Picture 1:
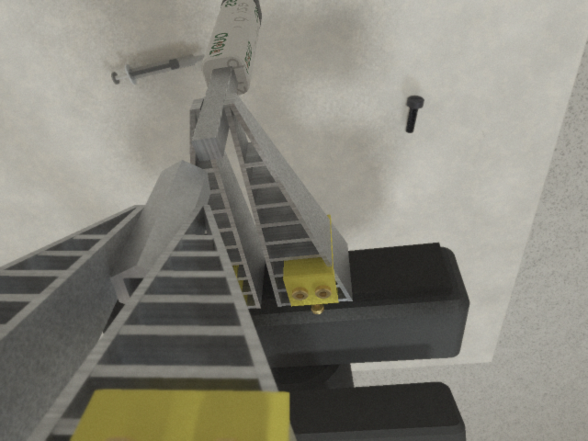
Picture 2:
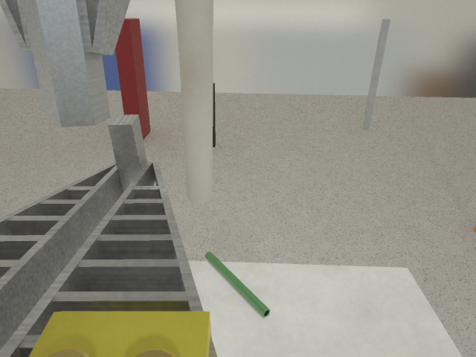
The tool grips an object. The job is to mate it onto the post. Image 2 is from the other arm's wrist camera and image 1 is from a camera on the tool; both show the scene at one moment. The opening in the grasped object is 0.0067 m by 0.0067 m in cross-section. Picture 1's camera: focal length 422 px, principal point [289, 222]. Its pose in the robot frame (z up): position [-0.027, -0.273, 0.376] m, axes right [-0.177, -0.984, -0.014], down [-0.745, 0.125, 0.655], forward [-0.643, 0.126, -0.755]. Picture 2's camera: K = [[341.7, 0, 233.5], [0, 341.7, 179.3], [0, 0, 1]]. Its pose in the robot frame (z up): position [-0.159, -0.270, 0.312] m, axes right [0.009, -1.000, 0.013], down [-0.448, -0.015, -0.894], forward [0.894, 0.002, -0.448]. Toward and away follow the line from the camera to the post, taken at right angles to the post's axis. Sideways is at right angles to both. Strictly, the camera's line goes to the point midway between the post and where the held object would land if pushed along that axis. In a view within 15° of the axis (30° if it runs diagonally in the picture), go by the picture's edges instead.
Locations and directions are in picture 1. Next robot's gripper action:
Tilt the object's rear end 2.8 degrees to the right and 8.0 degrees away from the viewer, pivoting on its leading end. Twist it 9.2 degrees anticlockwise, as seen from its rear end. Shift the object 3 mm to the right and 10 mm toward the viewer. Then push it straight on.
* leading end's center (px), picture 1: [186, 181]
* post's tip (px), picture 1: [207, 149]
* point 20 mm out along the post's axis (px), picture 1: [192, 207]
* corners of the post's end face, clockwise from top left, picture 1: [190, 140], [216, 137], [223, 158], [199, 161]
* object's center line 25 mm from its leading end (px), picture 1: [161, 247]
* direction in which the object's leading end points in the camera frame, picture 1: [0.02, -0.62, 0.78]
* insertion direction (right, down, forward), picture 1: [0.02, -0.73, 0.68]
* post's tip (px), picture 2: [123, 119]
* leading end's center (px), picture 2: [79, 120]
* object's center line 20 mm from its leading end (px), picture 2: [62, 22]
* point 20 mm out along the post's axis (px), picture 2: [105, 32]
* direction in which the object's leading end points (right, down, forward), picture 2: [-0.01, 0.91, 0.41]
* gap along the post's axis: 3 mm
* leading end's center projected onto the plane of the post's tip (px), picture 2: [82, 131]
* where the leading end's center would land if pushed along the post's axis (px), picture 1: [188, 174]
